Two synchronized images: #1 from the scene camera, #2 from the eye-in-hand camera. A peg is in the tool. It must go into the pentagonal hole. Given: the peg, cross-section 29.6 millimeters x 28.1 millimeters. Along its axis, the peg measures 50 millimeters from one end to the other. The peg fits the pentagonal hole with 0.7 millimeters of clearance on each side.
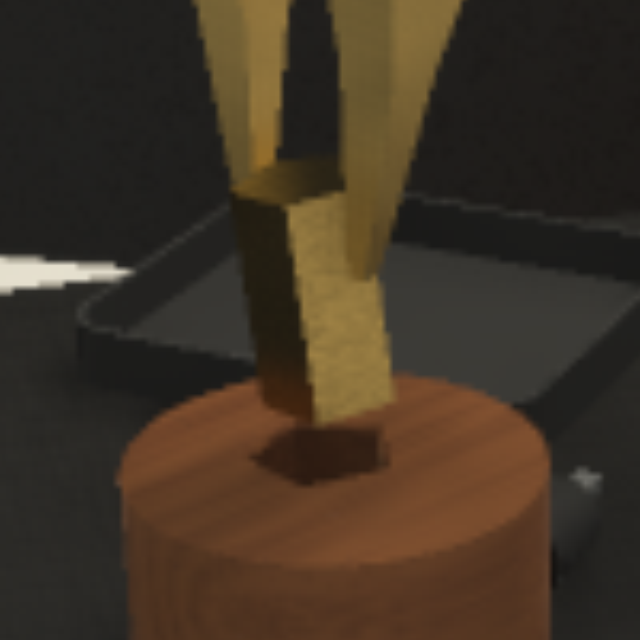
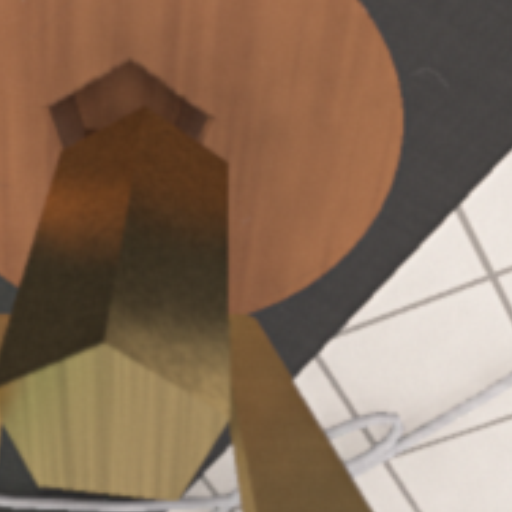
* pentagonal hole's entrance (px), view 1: (322, 451)
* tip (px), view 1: (332, 394)
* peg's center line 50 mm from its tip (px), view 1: (301, 180)
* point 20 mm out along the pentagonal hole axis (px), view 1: (318, 369)
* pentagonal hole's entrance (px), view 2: (126, 136)
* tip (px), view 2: (143, 178)
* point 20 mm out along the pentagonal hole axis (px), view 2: (122, 197)
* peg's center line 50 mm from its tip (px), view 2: (106, 429)
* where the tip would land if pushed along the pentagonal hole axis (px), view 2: (144, 134)
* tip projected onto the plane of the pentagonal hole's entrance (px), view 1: (334, 455)
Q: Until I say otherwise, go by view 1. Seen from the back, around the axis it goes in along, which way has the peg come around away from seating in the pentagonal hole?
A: Counterclockwise
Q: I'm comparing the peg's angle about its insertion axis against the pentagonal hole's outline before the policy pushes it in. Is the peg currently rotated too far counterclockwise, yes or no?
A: Yes.
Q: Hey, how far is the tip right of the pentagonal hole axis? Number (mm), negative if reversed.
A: +3
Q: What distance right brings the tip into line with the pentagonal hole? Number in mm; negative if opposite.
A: -3
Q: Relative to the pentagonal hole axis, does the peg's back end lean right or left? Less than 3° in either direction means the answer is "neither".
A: left
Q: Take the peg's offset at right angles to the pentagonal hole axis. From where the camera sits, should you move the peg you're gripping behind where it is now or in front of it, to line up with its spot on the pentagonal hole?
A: Behind
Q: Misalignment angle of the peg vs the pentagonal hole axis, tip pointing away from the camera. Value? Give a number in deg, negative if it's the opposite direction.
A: -1
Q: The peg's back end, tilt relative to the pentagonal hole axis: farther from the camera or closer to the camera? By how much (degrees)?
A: farther, 1°
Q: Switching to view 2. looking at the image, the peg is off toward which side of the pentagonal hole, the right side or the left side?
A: the right side
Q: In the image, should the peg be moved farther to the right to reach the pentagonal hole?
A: No
